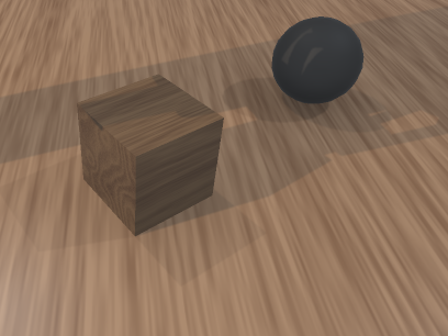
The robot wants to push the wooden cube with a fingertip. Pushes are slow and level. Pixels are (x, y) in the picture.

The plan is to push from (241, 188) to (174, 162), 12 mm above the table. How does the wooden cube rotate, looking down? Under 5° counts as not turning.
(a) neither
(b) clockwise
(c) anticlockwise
c
